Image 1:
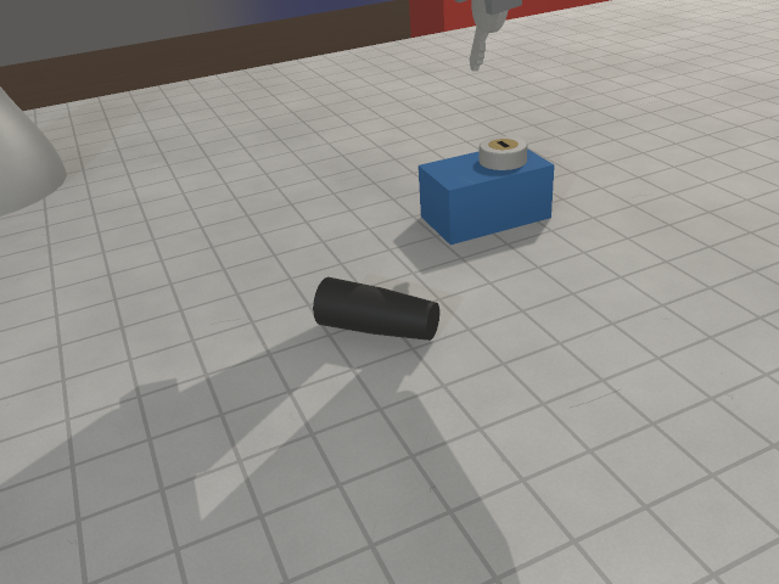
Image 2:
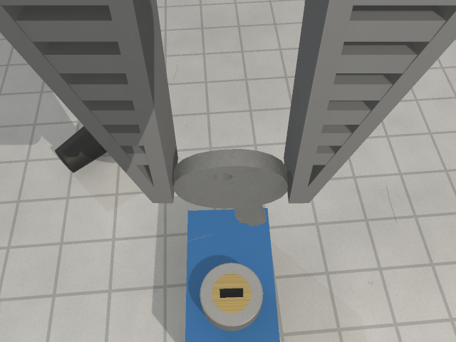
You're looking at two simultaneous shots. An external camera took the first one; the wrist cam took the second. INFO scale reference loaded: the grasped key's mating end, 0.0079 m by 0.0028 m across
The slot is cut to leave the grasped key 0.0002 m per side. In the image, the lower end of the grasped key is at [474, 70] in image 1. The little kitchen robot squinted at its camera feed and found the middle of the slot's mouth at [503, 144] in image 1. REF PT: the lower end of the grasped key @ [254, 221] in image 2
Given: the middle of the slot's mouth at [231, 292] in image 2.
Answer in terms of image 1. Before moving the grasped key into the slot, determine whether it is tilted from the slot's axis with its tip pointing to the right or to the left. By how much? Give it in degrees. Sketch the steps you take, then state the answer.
Tip at [474, 70]
20 mm back along its center line: [484, 25]
If it were straight, that would be at [474, 22]
The difference has a component of 10.4 px to the right
At about 2.38 px/mm, that's 10.4 / 2.38 = 4.4 mm
Its upper end leans asin(4.4 / 20) = 13° that way, so its tip points to the left
Answer: Left, 13°
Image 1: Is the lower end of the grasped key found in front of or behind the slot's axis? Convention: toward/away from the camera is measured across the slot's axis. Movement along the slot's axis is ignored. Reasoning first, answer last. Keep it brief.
Image 1: tip at [474, 70], slot at [503, 144]
Image 2: tip at [254, 221], slot at [231, 292]
Let g be the gap along the axis, d the offset away from image 1's camera, and s the offset to the right in image 1
s ≈ -13.1 mm
In image 1 it looks 32.3 mm out along the axis: 0.93 g + 0.37 d + 0.01 s = 32.3
In image 2 it looks 6.6 mm across the axis (right is positive): 0.89 d - 0.45 s = 6.6
Solving: g = 34.6 mm, d = 0.8 mm
Answer: Behind
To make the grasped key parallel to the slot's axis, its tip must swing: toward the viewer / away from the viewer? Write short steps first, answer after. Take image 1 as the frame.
Tip at [474, 70]
20 mm back along its center line: [484, 25]
If it were straight, that would be at [474, 22]
The difference has a component of 1.5 px toward the viewer
At about 0.55 px/mm, that's 1.5 / 0.55 = 2.7 mm
Its upper end leans asin(2.7 / 20) = 8° that way, so its tip points away from the viewer
Answer: Toward
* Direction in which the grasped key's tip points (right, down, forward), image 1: [-0.13, 0.73, 0.67]
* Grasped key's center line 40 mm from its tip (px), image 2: [221, 165]
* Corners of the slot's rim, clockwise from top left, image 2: [219, 288], [243, 288], [243, 297], [219, 297]
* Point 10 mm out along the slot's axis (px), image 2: [231, 284]
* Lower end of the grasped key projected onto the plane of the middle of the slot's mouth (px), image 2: [249, 261]
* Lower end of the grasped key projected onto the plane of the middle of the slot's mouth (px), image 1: [474, 144]
